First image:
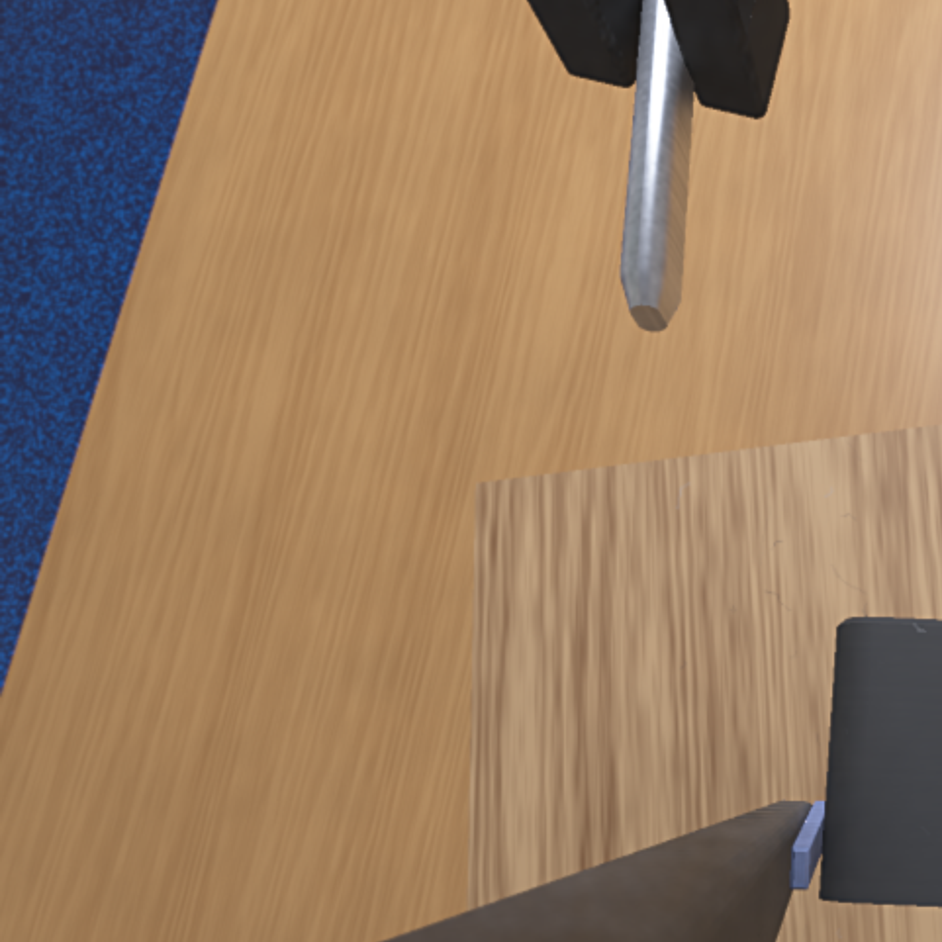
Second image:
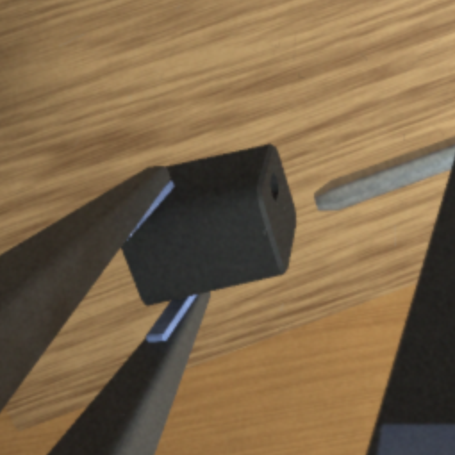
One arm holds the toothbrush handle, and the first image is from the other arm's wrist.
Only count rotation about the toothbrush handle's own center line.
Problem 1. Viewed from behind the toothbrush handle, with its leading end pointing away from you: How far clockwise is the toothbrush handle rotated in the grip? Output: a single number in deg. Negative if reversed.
12
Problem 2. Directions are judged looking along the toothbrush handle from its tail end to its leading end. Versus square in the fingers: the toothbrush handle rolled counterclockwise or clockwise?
Clockwise
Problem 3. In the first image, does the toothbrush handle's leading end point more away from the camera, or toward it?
Toward
